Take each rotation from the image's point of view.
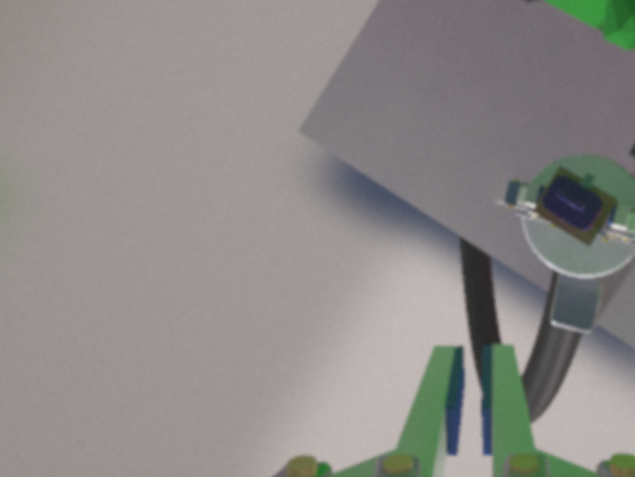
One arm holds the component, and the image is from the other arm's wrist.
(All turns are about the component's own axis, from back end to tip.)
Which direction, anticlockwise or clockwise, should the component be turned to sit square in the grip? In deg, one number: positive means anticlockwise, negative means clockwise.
18
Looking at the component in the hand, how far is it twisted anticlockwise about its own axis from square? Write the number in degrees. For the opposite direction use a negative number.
-18
